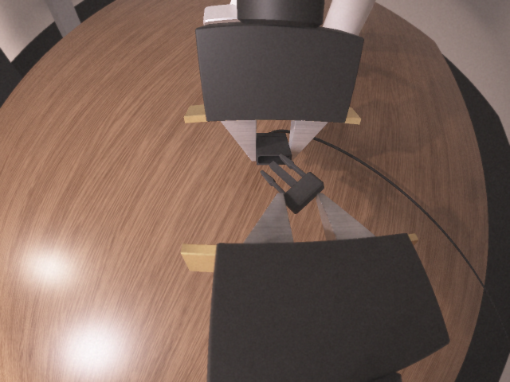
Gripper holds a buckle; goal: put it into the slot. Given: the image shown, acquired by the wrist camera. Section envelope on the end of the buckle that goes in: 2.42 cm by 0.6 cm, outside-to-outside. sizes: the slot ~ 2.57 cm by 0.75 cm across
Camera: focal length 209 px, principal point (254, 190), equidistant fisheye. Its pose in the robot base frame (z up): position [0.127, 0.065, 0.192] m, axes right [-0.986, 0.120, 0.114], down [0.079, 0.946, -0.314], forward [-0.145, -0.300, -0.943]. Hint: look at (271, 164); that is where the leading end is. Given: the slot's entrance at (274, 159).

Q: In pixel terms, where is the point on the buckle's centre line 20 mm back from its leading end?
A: (288, 179)
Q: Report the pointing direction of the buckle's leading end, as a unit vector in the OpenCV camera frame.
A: [-0.55, -0.60, 0.57]
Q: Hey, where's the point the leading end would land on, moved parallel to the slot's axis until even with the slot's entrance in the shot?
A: (270, 157)
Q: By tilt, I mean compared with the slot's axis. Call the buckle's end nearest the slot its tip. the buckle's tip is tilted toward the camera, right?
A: yes
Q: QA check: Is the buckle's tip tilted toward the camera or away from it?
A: The tip is tilted 8.1° toward the camera.
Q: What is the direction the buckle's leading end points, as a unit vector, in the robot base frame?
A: [0.41, -0.81, -0.41]
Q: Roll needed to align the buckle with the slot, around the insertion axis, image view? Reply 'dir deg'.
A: cw 26.1
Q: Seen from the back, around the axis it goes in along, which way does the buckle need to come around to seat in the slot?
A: Clockwise
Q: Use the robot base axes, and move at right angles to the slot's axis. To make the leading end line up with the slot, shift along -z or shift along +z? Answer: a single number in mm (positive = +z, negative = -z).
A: -1.6
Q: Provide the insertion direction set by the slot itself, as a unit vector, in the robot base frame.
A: [-0.13, -0.88, -0.45]
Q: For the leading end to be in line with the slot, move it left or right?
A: Right
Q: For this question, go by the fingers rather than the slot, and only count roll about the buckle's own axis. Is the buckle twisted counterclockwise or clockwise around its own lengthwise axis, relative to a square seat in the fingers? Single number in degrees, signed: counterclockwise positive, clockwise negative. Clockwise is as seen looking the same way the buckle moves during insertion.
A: 27.3
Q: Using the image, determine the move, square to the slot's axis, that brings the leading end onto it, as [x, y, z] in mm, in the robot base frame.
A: [-2.9, 1.2, -1.6]
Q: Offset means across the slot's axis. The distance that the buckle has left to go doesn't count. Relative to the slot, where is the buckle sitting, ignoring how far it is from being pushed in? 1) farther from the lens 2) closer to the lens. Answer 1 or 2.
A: 2
